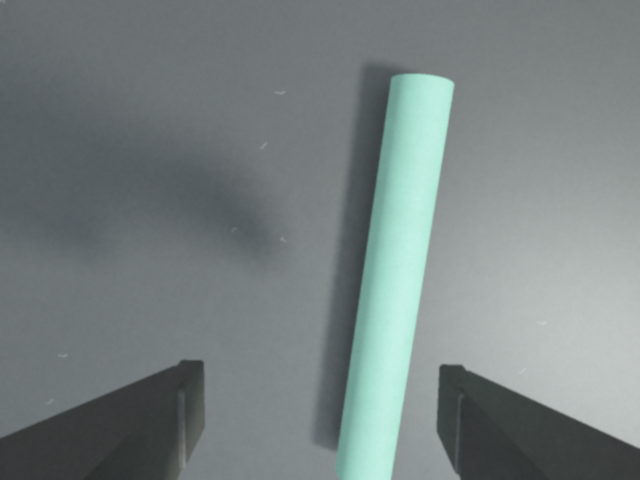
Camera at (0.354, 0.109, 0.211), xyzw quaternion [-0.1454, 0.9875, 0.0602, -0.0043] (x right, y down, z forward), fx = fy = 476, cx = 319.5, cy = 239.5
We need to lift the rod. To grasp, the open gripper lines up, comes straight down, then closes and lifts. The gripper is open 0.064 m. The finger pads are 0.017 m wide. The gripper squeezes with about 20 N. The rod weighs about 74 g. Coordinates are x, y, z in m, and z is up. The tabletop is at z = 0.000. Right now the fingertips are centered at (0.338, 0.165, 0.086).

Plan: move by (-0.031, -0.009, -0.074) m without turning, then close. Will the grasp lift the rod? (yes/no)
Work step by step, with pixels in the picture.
Open fingertips: (322, 318) and (472, 321)
Their height above the table: 0.012 m
Way in: clear.
The fingers overlap it by 0.013 m from their tips.
Width at the pads: 0.025 m
Once gripped, the pads press on it head-on.
Weight: about 74 g
Center of mass: (391, 287), 0.014 m horizontally from the middle of where it's gripped
The pads can hold that.
Answer: yes

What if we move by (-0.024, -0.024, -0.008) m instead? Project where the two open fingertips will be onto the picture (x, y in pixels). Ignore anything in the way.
(313, 330) and (536, 334)

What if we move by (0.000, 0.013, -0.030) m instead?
(216, 391) and (404, 394)

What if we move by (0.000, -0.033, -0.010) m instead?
(243, 274) and (465, 278)

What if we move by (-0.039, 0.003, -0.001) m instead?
(337, 440) and (566, 445)

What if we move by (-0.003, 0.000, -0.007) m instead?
(219, 385) and (439, 389)

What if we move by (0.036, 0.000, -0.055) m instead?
(150, 305) and (315, 308)
